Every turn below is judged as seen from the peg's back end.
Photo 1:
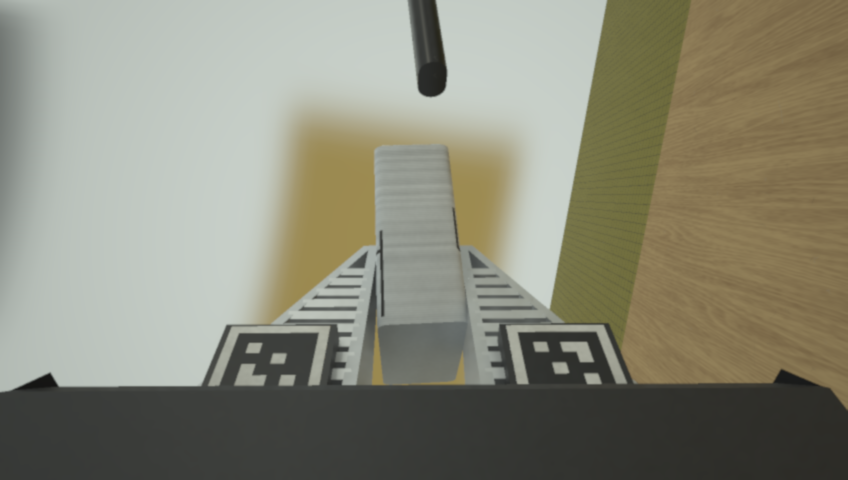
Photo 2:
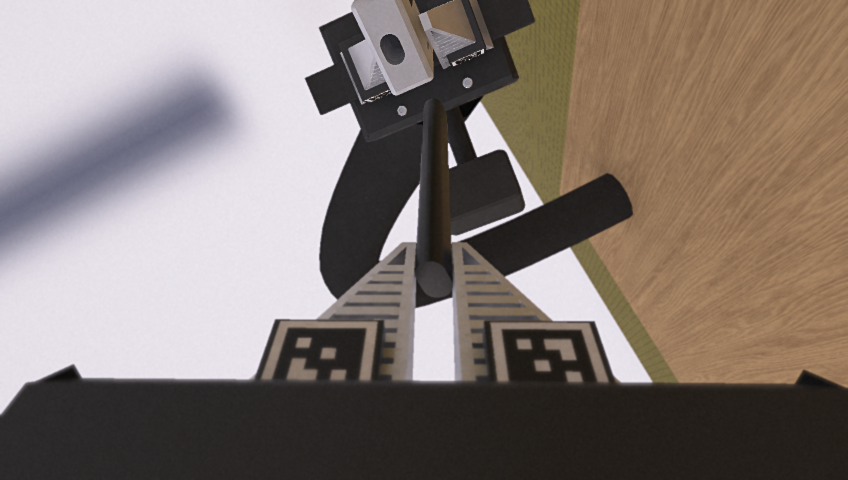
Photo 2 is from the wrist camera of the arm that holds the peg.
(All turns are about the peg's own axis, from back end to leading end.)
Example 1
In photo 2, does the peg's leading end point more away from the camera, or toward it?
Away
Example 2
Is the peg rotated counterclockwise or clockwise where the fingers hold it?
Counterclockwise
